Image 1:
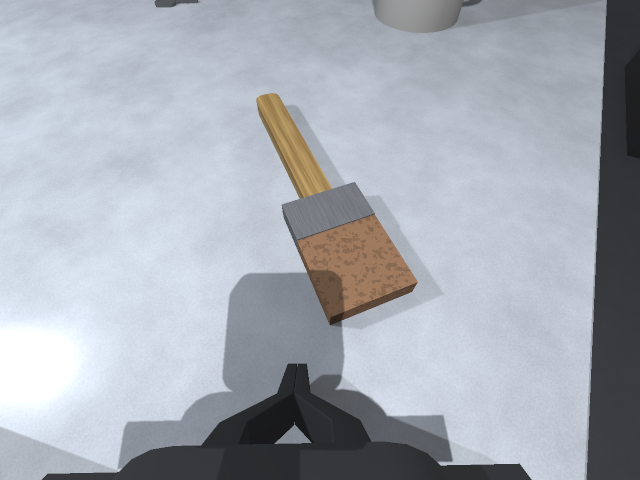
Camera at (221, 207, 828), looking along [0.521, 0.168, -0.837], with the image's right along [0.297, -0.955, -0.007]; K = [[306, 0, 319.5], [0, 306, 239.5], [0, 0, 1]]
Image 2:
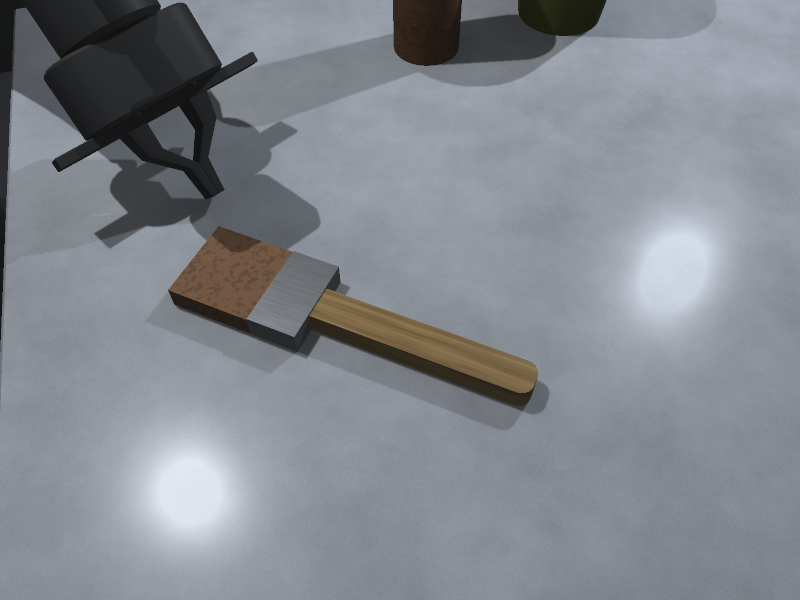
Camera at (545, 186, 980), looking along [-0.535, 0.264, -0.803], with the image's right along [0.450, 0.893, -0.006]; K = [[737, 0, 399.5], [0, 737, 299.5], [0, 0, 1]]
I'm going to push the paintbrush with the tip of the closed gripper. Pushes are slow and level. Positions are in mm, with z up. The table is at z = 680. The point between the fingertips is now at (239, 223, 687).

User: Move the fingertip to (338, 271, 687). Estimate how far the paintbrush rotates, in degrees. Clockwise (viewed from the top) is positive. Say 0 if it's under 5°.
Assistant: 0
